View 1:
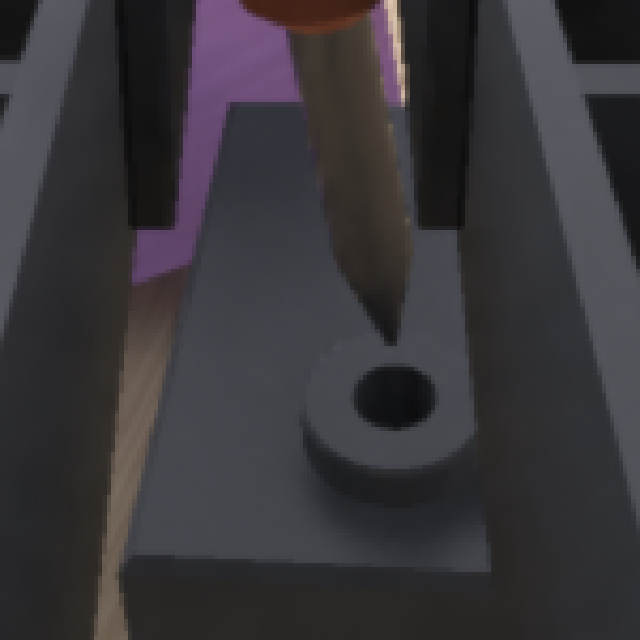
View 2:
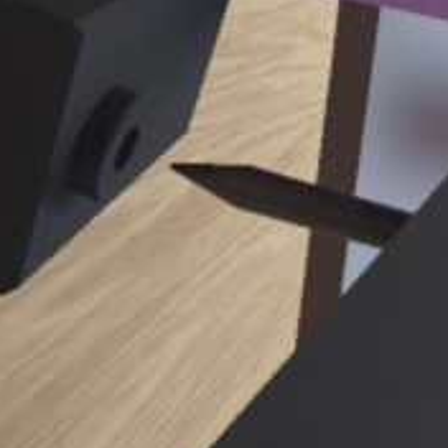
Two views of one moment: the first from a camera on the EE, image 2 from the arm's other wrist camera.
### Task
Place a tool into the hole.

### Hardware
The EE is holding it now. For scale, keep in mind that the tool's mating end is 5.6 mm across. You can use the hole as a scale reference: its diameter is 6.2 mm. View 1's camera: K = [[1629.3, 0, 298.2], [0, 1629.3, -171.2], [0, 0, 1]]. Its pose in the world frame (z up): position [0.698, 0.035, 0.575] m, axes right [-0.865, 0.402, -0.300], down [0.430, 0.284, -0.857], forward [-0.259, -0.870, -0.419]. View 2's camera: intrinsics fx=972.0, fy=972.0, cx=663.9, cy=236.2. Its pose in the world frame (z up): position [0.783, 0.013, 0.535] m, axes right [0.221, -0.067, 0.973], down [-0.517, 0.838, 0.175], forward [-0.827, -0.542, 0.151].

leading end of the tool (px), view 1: (391, 342)
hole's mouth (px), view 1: (394, 396)
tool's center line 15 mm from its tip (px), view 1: (359, 177)
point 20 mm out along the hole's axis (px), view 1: (385, 181)
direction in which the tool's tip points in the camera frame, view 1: [0.17, 0.88, 0.44]
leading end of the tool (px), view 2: (171, 165)
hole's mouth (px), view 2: (126, 149)
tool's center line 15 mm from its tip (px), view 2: (296, 202)
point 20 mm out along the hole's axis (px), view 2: (290, 214)
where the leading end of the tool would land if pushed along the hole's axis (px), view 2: (127, 148)
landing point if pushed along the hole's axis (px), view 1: (393, 394)
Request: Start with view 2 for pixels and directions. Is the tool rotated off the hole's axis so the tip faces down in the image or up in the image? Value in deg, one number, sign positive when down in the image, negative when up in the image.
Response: 6
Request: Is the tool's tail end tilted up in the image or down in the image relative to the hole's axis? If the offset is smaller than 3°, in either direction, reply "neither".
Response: up
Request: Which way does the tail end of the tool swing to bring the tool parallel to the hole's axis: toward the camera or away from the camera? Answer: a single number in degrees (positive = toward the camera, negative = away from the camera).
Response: -3
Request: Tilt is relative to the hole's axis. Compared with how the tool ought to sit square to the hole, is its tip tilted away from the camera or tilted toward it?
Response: Away from the camera
